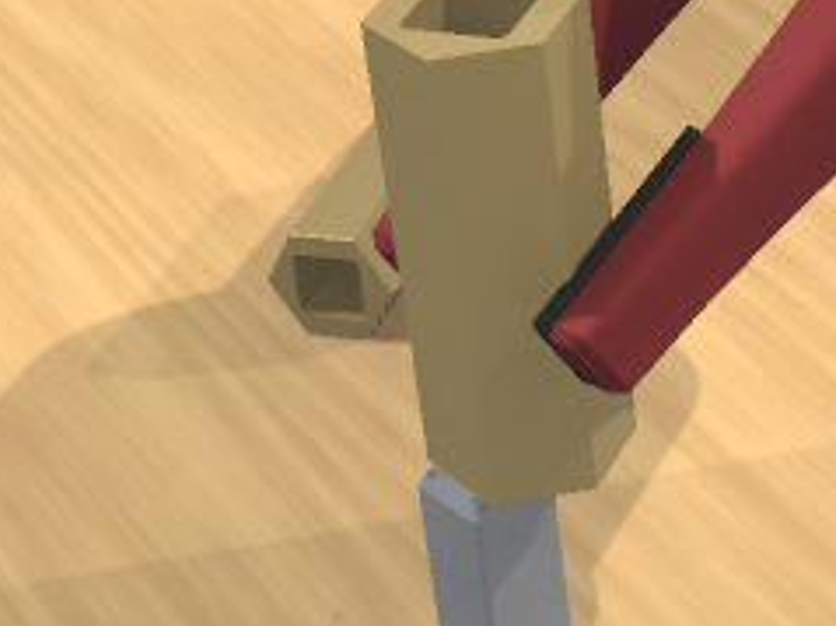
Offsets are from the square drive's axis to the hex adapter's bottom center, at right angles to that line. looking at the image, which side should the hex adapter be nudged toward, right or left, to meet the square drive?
left
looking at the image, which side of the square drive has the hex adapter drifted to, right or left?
right
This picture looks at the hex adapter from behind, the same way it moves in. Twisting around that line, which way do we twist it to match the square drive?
Clockwise.
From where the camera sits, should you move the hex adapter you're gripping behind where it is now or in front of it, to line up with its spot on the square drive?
Behind
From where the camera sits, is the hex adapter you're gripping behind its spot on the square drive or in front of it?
In front
